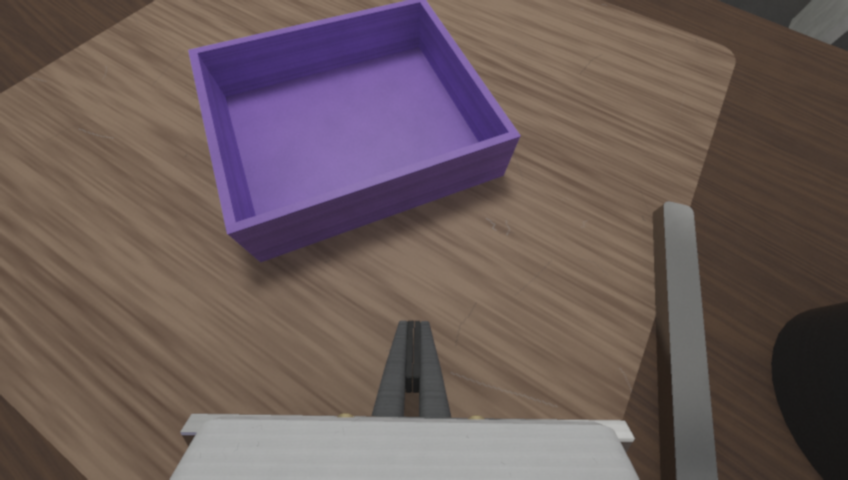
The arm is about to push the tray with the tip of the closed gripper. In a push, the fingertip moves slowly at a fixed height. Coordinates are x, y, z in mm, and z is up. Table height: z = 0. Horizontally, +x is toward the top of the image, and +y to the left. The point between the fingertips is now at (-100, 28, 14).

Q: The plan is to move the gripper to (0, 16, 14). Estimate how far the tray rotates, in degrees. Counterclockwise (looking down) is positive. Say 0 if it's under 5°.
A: 14
